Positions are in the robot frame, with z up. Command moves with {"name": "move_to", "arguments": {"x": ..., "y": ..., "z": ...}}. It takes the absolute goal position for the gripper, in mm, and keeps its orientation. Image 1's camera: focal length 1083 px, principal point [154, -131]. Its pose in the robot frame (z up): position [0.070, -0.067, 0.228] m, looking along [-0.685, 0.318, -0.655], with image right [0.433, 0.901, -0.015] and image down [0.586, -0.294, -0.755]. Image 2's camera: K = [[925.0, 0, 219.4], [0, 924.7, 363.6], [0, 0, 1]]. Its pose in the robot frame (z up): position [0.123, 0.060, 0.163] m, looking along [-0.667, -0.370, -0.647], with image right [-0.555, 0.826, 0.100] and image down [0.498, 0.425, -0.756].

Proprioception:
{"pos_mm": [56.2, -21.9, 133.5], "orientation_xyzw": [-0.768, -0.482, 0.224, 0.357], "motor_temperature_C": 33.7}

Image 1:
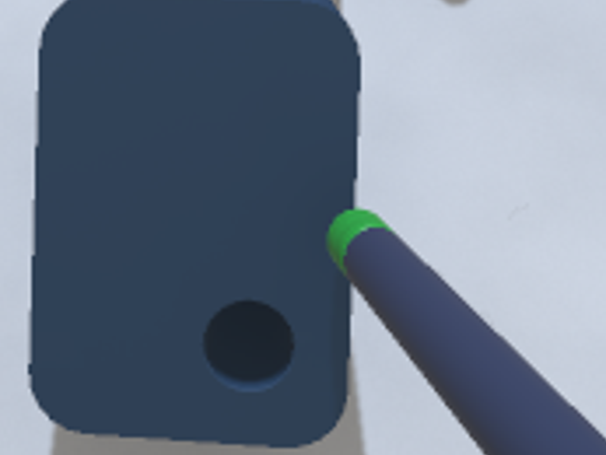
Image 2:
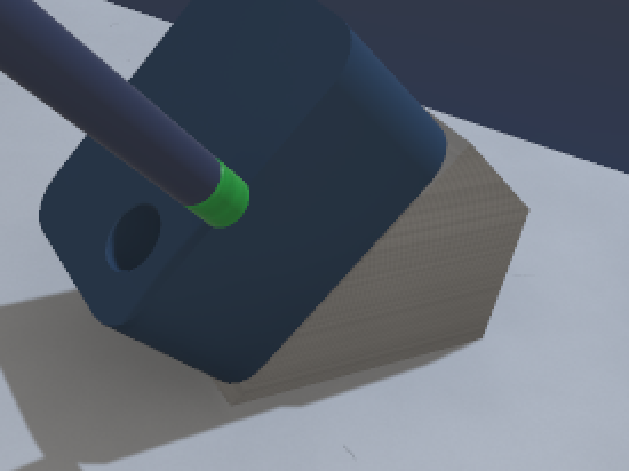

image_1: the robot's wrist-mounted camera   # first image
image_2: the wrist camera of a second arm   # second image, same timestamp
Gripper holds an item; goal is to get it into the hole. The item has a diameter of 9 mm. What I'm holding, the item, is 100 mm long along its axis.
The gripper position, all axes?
[56.2, -21.9, 133.5]
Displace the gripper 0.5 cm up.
{"name": "move_to", "arguments": {"x": 56.2, "y": -21.9, "z": 138.5}}
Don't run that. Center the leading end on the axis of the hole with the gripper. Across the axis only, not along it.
{"name": "move_to", "arguments": {"x": 58.3, "y": -40.2, "z": 120.3}}
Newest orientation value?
[-0.768, -0.482, 0.224, 0.357]
